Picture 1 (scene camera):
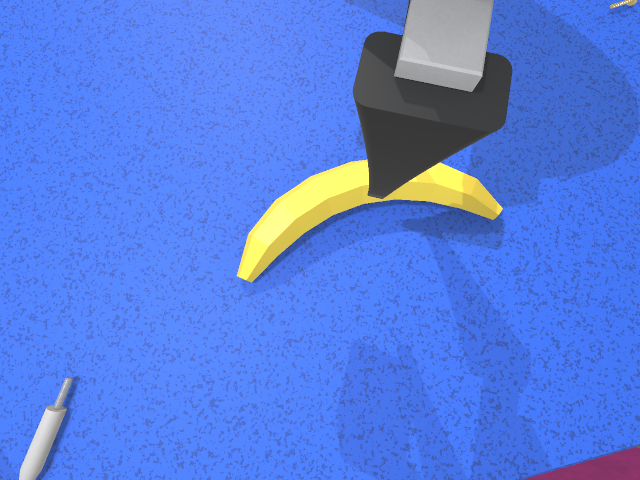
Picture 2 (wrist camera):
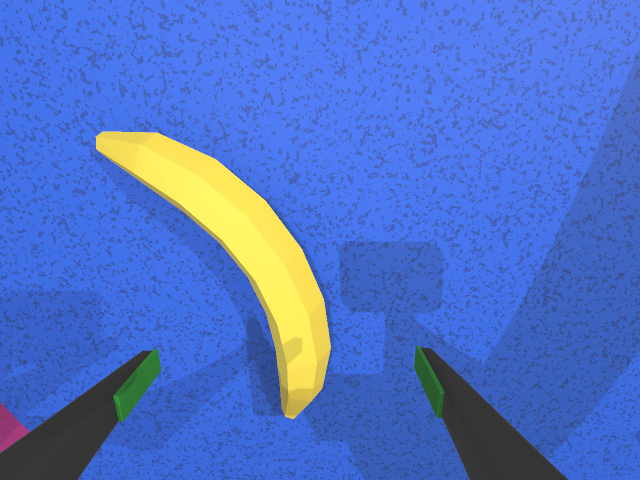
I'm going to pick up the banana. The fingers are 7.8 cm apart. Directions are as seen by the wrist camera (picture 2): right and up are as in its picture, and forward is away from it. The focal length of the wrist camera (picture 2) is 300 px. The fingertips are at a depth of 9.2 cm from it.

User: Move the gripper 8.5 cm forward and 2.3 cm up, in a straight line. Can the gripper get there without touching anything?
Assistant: No.

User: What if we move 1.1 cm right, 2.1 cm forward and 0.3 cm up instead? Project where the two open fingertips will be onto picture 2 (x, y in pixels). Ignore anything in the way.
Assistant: (219, 328) and (426, 326)

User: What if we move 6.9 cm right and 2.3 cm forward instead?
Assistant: (373, 335) and (576, 333)

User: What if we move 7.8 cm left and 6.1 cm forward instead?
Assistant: (70, 311) and (223, 310)
